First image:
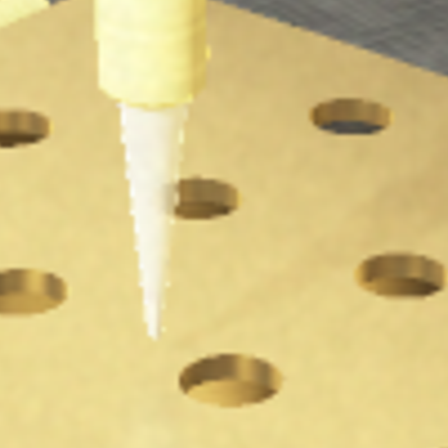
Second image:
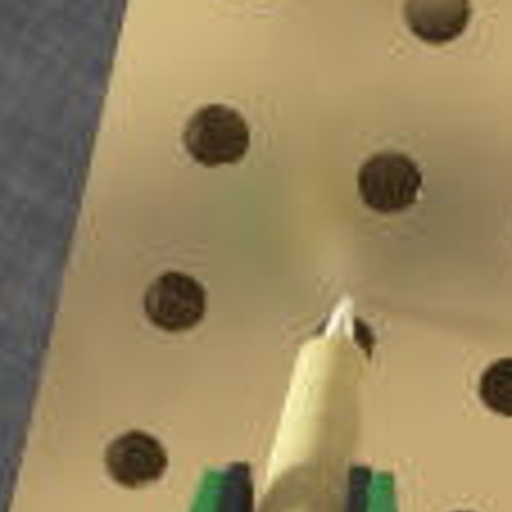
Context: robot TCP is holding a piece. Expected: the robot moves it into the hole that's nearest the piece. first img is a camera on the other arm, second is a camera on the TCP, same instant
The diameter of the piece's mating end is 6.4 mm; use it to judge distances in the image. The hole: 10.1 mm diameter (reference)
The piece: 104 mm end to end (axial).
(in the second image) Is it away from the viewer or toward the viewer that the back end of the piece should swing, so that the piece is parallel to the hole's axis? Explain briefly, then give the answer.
Tip at (346, 301)
50 mm back along its center line: (319, 438)
If it were straight, that would be at (333, 429)
The difference has a component of 11.3 px away from the viewer
At about 7.86 px/mm, that's 11.3 / 7.86 = 1.4 mm
Its back end leans asin(1.4 / 50) = 2° that way, so its tip points toward the viewer
Final answer: Toward

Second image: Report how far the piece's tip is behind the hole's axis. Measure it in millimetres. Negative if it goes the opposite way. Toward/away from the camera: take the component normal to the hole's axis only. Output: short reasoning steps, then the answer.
The second image: tip at (346, 301), hole at (344, 345)
The first image: tip at (155, 335), hole at (230, 380)
Let g be the gap along the axis, d the offset away from the second image's camera, and s the offset to the right in the second image
s ≈ -0.3 mm
In the second image it looks -6.8 mm out along the axis: 0.34 g + 0.94 d = -6.8
In the first image it looks 4.3 mm out along the axis: 0.86 g - 0.25 d + 0.44 s = 4.3
Solving: g = 2.8 mm, d = -8.2 mm
Final answer: -8.2
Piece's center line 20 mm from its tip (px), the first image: (153, 152)
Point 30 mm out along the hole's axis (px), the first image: (230, 95)
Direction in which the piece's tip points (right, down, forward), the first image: [-0.06, 0.84, 0.53]
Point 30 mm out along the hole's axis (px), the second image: (337, 418)
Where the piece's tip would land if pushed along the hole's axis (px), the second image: (346, 296)
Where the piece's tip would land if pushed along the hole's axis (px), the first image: (155, 360)

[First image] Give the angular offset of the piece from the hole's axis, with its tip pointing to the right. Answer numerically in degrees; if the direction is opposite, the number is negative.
0
